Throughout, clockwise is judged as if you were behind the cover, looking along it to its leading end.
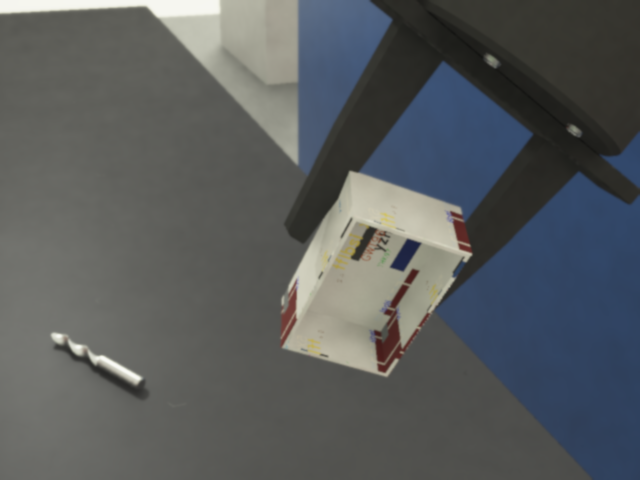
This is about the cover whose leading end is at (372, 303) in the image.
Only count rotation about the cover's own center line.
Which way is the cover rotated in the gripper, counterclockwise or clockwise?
Clockwise
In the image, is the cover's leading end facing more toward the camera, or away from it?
Toward
